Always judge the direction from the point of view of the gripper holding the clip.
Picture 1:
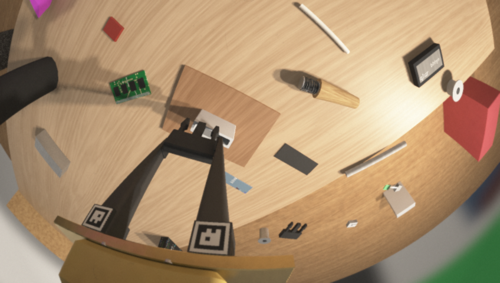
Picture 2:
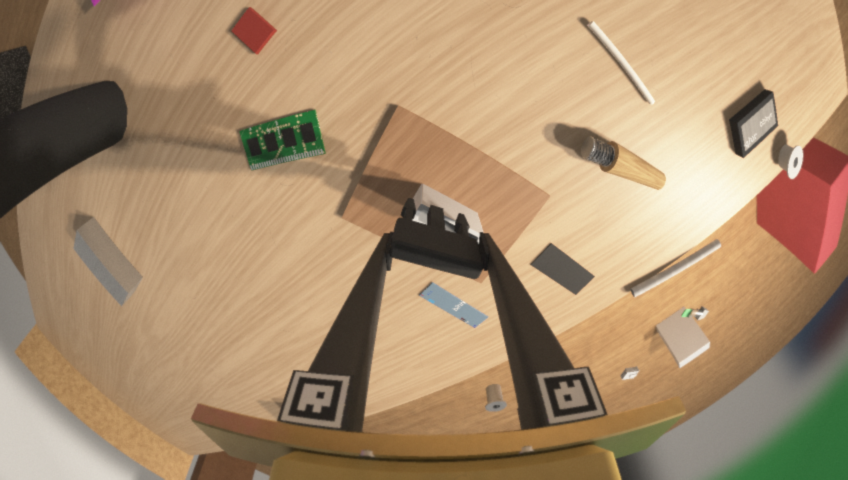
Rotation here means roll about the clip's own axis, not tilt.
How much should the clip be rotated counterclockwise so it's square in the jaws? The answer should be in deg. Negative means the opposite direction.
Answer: 18.1
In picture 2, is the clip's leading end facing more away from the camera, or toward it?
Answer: Away
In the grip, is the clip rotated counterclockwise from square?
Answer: No
